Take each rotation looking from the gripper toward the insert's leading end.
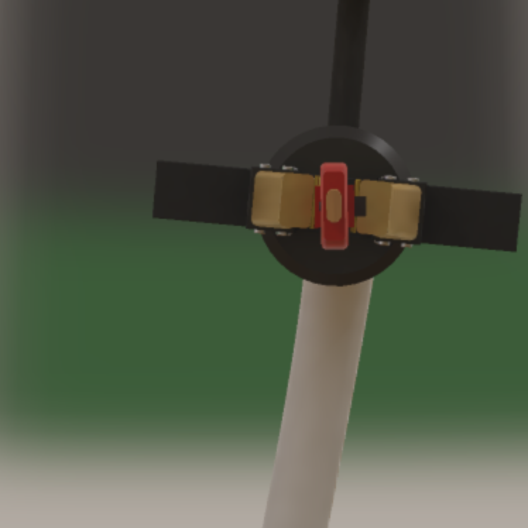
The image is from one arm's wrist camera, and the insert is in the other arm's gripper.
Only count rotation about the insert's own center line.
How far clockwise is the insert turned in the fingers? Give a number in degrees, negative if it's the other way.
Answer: 6

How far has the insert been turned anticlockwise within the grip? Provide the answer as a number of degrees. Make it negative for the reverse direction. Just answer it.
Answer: -6
